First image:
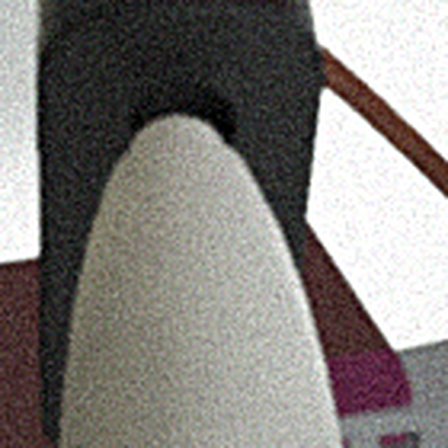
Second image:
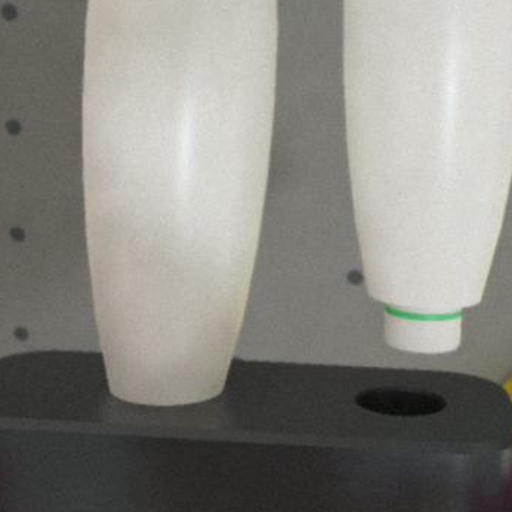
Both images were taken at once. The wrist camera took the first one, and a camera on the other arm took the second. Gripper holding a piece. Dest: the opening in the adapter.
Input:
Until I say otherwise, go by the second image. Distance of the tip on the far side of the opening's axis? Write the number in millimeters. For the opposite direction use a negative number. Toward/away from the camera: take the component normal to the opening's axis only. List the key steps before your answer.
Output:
The second image: tip at (421, 343), opening at (400, 400)
The first image: tip at (176, 152), opening at (182, 127)
Let g be the gap along the axis, d the offset away from the second image's camera, and s the offset to the right in the second image
s ≈ 2.0 mm
In the second image it looks 6.0 mm out along the axis: 0.95 g + 0.3 d = 6.0
In the first image it looks -0.7 mm across the axis (right is positive): -0.99 d + 0.15 s = -0.7
Solving: g = 6.0 mm, d = 1.0 mm
Answer: 1.0
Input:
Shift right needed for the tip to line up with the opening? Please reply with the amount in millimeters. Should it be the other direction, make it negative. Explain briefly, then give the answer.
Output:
Tip at (421, 343), opening at (400, 400)
Gap along the axis ≈ 6.0 mm
Pushed straight in, it lands at (419, 399)
Its miss has a component of 18.7 px right
Scale that way ≈ 9.47 px/mm
Offset = 18.7 / 9.47 = 2.0 mm
Answer: -2.0
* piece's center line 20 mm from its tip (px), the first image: (189, 319)
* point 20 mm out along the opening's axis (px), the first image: (196, 283)
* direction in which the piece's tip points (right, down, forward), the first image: [0.00, -0.65, 0.76]
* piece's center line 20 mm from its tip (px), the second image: (430, 155)
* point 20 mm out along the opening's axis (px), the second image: (409, 211)
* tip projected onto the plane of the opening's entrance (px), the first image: (172, 109)
